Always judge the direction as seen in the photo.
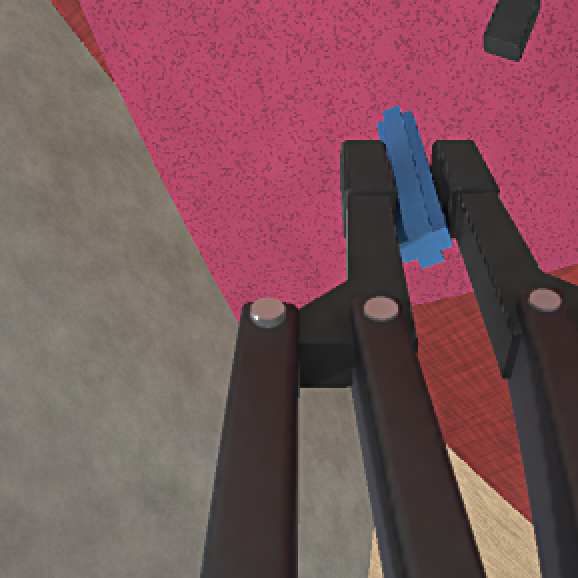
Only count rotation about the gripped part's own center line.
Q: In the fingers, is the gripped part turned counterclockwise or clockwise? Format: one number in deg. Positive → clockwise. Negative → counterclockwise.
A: -24
